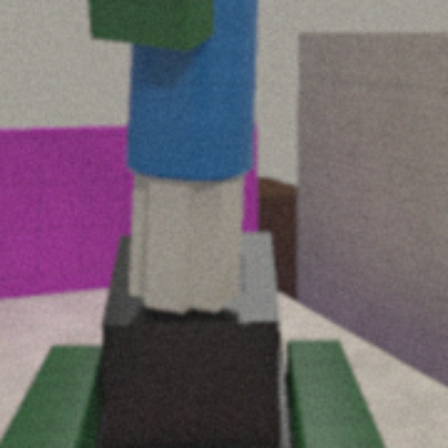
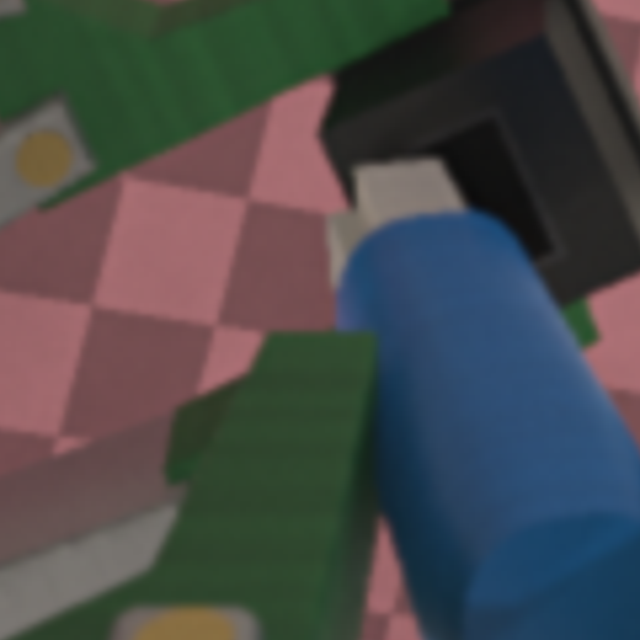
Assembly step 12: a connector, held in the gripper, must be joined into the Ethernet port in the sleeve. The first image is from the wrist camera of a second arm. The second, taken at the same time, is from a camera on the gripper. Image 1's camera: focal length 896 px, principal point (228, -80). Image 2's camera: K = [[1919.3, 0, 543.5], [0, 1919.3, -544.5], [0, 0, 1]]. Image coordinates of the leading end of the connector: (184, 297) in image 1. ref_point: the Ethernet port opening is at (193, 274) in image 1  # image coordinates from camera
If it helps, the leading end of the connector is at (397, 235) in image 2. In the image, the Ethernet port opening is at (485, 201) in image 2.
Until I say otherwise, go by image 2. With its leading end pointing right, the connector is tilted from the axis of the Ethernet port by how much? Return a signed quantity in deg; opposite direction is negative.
-14
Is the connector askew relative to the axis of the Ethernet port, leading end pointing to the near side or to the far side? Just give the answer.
far side
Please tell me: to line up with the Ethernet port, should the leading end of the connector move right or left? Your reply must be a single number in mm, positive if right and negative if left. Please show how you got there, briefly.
Leading end at (397, 235), Ethernet port at (485, 201)
Gap along the axis ≈ 1.4 mm
Pushed straight in, it lands at (399, 228)
Its miss has a component of 79.7 px left
Scale that way ≈ 12.44 px/mm
Offset = 79.7 / 12.44 = 6.4 mm
=> 6.4
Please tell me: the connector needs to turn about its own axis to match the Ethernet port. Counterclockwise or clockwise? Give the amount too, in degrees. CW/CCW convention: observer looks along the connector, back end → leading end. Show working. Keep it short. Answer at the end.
Across its leading end, its midline runs from (342, 241) to (451, 229)
Matched to the Ethernet port, that would run from (347, 264) to (446, 207)
So it's rolled about 24° clockwise
=> counterclockwise, 24°
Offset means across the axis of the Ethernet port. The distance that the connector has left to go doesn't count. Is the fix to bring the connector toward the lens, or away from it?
Toward the lens, 3.4 mm.
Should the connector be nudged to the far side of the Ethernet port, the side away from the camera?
No
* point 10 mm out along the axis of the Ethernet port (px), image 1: (191, 202)
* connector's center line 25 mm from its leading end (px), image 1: (192, 87)
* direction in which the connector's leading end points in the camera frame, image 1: [-0.04, 1.00, -0.09]
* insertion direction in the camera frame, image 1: [0.02, 0.99, 0.17]
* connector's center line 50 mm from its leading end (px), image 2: (547, 575)
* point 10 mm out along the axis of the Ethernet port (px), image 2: (478, 257)
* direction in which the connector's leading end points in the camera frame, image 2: [-0.24, 0.03, 0.97]
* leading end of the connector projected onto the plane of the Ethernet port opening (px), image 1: (184, 307)
